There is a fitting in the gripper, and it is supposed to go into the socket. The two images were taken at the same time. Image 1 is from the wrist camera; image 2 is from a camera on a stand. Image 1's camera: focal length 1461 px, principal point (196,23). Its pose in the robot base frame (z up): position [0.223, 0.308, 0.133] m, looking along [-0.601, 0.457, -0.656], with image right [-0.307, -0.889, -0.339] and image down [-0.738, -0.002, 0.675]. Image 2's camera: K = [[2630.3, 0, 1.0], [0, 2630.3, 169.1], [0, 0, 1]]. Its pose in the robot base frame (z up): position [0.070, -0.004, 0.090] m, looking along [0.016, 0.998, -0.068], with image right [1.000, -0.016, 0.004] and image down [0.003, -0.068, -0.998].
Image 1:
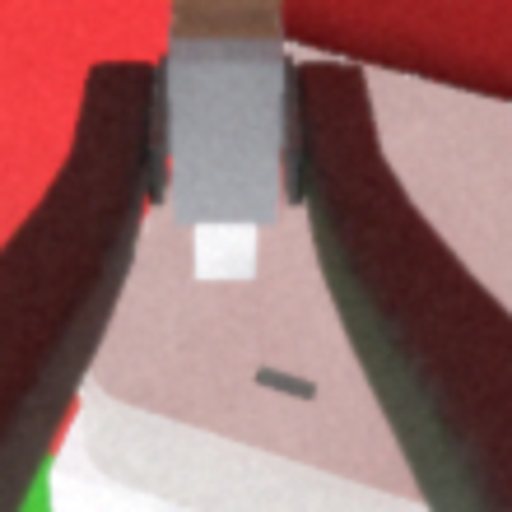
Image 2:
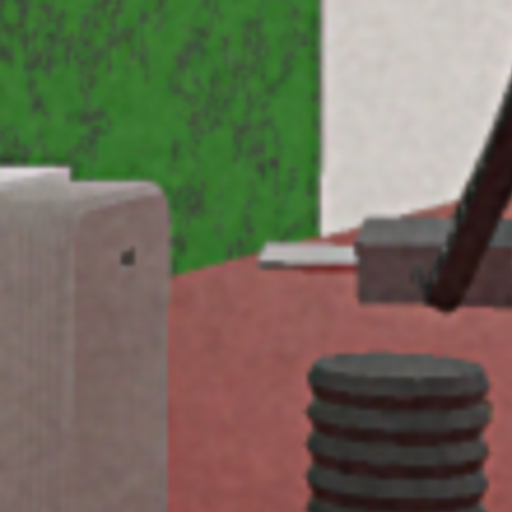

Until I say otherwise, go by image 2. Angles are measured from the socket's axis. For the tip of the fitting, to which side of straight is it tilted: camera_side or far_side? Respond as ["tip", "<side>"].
["tip", "camera_side"]
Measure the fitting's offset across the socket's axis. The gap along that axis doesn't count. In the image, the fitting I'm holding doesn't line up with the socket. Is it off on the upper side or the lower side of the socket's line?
upper
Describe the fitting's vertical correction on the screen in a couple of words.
Move it down
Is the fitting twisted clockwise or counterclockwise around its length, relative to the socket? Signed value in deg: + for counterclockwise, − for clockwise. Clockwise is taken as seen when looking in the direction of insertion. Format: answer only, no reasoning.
+19.0
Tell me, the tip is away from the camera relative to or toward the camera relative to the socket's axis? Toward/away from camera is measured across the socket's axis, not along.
Away
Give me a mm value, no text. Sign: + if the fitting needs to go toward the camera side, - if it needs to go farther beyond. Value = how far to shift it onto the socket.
7.5
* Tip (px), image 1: (225,272)
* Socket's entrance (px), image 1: (285,383)
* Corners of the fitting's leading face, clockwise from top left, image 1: (196,266), (254,266), (254,278), (195,278)
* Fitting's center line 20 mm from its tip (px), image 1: (225,147)
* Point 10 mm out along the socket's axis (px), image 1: (292,334)
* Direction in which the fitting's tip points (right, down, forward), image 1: [0.01, 0.70, 0.72]
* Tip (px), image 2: (262,256)
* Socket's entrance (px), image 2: (128,259)
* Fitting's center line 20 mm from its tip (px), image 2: (401,260)
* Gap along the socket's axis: 17.8 mm
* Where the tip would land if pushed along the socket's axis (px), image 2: (143,252)
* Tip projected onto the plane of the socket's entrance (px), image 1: (219,364)
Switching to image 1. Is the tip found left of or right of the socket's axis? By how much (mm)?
7.4 mm left
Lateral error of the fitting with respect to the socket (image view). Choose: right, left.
Left
